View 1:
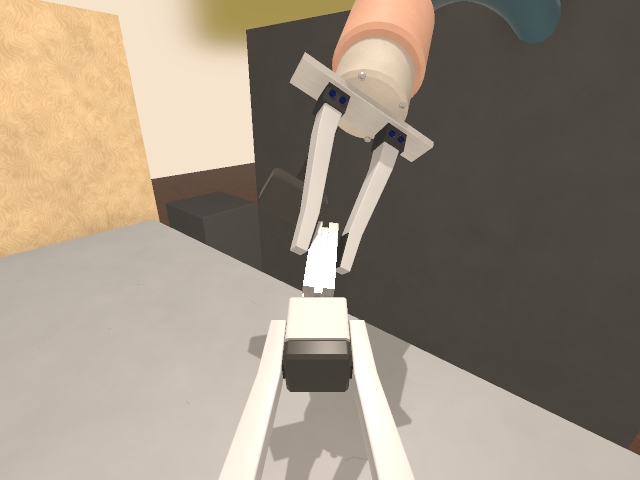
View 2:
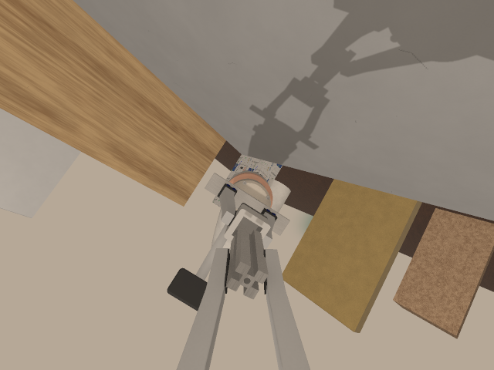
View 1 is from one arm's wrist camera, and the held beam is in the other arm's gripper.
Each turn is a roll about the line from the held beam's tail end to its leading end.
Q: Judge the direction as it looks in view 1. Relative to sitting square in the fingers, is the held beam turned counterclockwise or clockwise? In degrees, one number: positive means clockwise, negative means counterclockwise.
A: -27
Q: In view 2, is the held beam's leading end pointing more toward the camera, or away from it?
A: Away
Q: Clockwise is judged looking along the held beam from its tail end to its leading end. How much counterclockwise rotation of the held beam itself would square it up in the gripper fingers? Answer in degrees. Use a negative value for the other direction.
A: 27
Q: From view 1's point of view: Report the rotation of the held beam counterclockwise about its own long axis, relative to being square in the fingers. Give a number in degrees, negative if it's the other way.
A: 27
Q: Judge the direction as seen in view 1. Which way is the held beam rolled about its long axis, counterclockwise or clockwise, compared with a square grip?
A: Counterclockwise
